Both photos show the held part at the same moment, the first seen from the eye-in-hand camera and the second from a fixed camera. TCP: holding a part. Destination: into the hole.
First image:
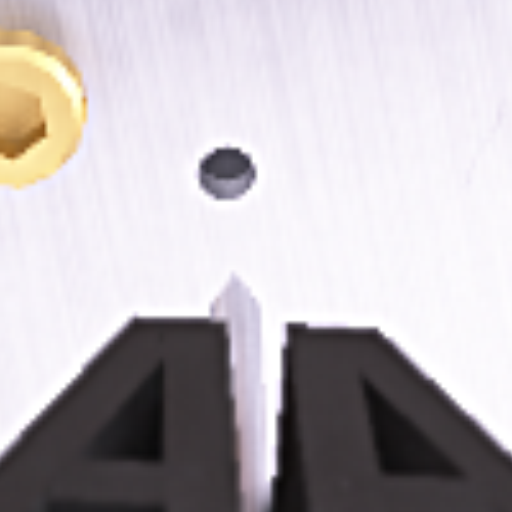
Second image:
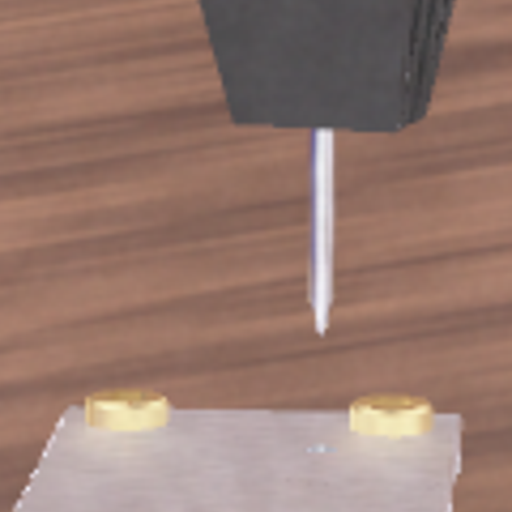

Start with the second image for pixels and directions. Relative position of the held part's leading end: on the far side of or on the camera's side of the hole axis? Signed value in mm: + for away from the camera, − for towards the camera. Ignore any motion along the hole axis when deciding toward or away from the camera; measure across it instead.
-0.2
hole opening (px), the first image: (226, 173)
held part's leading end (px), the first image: (234, 275)
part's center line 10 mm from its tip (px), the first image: (238, 406)
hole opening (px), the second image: (321, 449)
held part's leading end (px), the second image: (321, 333)
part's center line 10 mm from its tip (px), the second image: (321, 205)
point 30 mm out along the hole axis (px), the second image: (323, 65)
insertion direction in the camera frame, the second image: [0.00, 1.00, 0.06]
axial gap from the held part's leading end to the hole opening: 9.1 mm
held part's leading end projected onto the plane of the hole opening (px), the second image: (321, 450)
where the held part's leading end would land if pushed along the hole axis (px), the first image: (230, 173)
